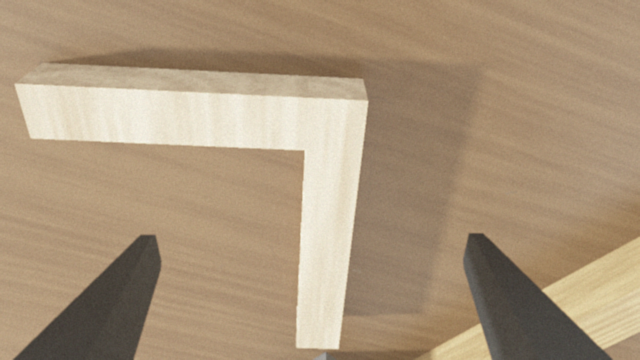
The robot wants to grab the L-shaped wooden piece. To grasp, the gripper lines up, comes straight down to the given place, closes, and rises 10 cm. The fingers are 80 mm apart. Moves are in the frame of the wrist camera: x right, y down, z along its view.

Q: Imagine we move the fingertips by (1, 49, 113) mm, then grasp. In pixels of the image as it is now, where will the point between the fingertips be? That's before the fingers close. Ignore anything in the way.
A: (318, 316)

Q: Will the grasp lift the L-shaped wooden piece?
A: Yes.

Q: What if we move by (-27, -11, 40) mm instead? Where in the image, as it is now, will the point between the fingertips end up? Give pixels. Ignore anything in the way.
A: (236, 199)

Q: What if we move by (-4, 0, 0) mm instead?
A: (299, 247)

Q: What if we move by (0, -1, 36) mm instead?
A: (314, 230)

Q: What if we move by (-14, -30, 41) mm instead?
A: (275, 142)

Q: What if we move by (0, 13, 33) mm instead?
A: (314, 274)

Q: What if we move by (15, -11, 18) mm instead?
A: (363, 203)

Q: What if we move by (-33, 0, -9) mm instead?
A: (176, 252)

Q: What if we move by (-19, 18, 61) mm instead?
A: (265, 273)
